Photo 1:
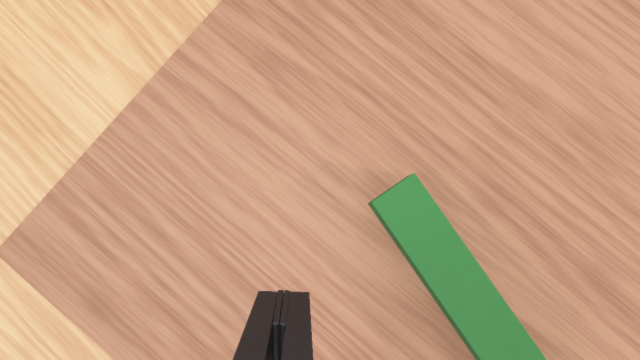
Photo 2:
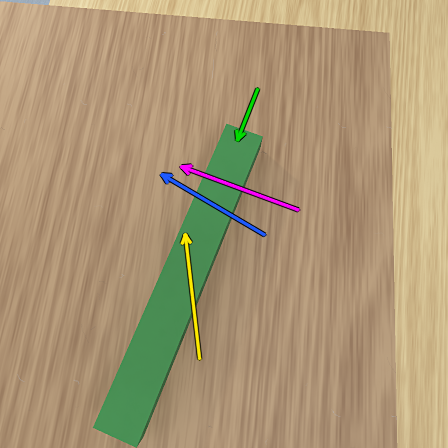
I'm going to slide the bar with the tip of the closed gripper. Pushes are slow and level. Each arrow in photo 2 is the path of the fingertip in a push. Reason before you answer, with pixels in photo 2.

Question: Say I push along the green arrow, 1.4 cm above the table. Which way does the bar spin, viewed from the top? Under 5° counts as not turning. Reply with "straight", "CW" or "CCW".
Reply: Center of mass: (187, 269)
Path: (257, 89) to (237, 139)
Looking along the push, its line passes 0.1 cm right of the center of mass.
That leaves almost no lever to turn it.
Answer: straight
